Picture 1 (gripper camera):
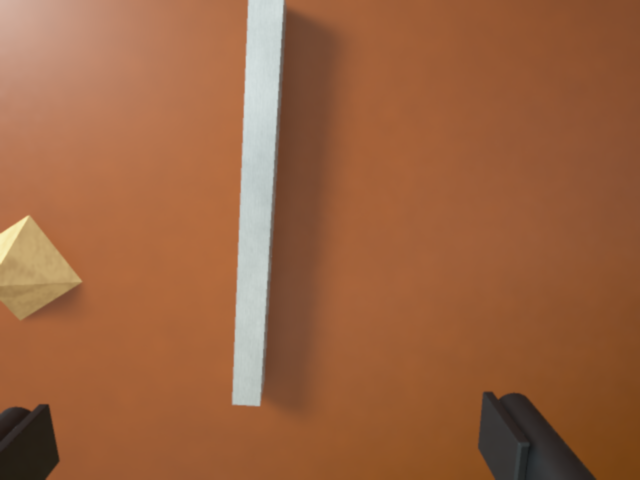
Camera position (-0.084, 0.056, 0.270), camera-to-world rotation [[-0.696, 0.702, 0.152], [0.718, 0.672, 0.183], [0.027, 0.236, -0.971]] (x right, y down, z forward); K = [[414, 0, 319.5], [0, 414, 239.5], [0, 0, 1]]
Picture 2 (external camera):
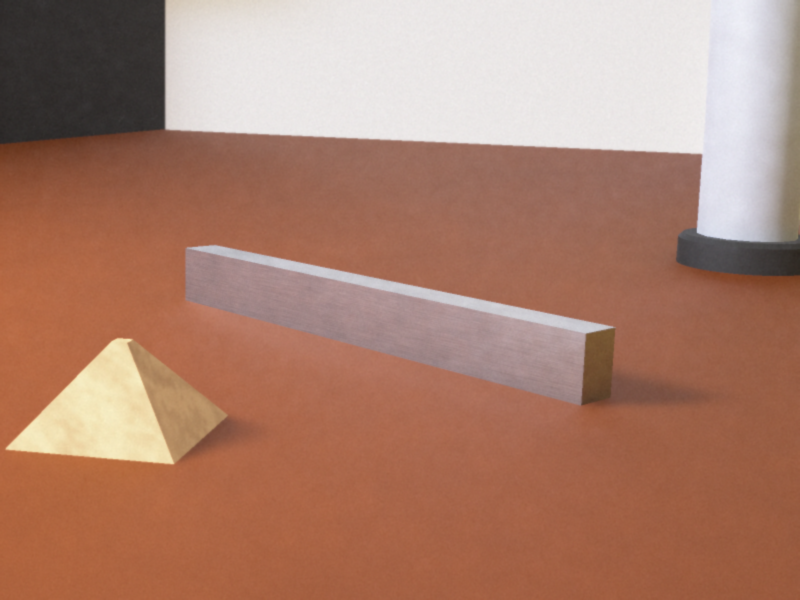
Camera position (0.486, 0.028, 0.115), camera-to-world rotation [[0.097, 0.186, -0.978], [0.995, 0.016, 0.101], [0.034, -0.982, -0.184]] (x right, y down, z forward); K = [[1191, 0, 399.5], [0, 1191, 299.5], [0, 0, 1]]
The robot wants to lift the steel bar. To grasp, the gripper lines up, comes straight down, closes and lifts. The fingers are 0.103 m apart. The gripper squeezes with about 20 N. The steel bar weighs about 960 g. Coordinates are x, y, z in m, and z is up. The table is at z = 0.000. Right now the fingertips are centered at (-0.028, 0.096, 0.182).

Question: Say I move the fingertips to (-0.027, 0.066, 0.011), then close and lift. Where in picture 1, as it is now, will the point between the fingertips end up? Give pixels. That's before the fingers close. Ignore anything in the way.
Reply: (257, 216)

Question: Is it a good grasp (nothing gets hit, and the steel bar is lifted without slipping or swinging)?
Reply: Yes.

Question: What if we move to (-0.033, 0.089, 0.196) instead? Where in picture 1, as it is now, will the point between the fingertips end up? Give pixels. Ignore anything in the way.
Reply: (254, 434)

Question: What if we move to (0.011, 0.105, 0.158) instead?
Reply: (212, 469)

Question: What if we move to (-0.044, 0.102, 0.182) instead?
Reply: (333, 399)

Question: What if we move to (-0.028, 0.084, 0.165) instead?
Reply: (242, 358)
